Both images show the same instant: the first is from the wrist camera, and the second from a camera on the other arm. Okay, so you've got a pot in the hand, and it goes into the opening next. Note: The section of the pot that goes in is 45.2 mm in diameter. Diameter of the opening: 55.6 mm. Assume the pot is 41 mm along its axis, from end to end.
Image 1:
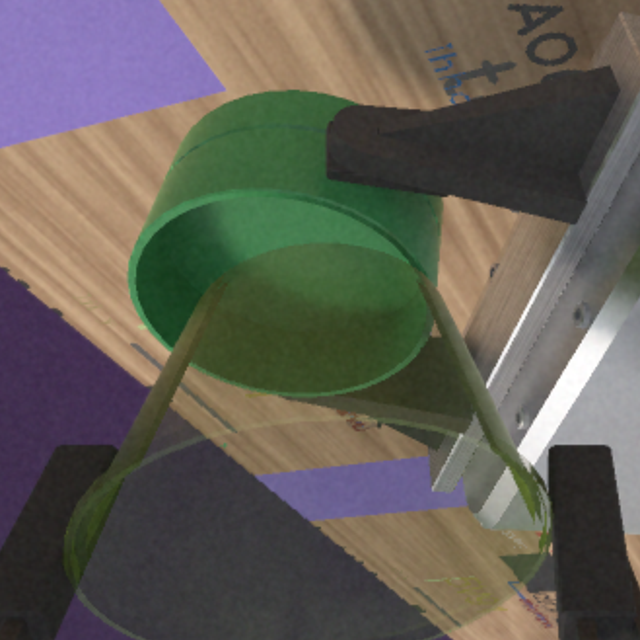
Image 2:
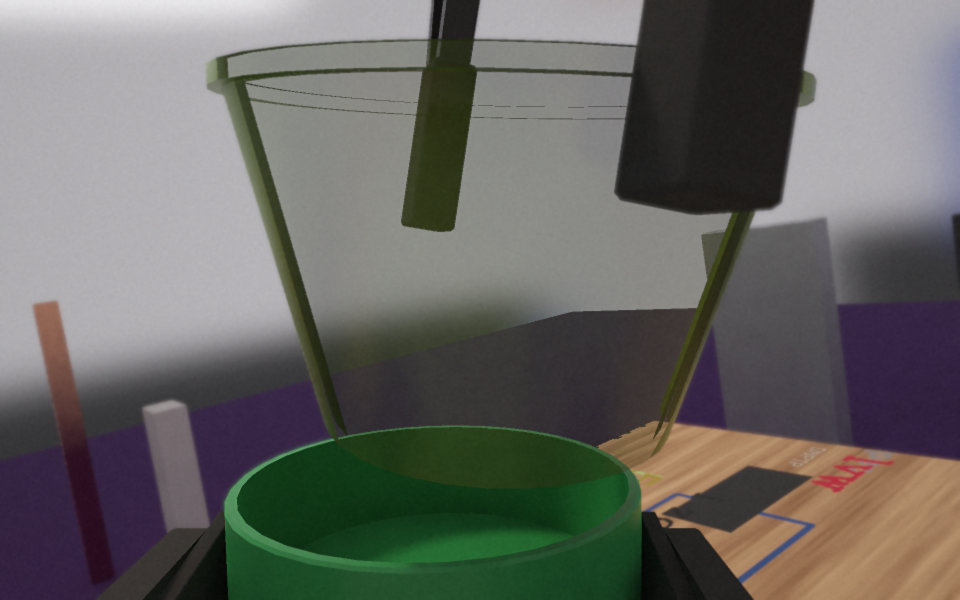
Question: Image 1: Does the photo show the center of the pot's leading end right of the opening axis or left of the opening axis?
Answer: right
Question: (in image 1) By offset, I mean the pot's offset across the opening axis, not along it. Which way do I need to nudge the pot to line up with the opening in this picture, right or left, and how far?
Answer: Left, 8.4 mm
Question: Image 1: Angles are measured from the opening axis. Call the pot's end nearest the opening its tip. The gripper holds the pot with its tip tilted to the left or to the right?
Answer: The tip is tilted to the left.
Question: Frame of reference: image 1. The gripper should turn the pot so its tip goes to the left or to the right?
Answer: So the tip goes to the right.
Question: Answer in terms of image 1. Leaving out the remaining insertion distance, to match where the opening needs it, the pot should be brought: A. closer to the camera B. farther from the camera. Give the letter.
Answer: B
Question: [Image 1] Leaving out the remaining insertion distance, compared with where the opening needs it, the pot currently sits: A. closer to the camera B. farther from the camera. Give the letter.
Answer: A
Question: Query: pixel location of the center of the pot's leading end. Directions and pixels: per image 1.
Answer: [323, 334]
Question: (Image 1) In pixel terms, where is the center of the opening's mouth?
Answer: [282, 304]
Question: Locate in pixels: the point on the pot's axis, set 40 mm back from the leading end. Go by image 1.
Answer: [319, 550]
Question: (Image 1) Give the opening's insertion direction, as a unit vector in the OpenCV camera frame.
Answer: [0.01, -0.63, 0.78]
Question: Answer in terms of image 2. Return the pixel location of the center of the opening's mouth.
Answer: [436, 476]
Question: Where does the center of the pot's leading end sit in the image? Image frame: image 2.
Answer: [496, 408]
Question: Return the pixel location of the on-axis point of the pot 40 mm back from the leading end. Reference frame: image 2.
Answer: [505, 98]
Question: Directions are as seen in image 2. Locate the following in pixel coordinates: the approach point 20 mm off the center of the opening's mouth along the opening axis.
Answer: [433, 341]
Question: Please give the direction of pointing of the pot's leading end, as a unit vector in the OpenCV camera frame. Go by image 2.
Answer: [-0.02, 0.98, 0.21]
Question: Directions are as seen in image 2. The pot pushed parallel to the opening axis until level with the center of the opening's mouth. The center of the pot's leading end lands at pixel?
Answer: [497, 494]
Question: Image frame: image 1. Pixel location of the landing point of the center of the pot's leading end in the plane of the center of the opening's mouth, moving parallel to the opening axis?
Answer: [333, 284]
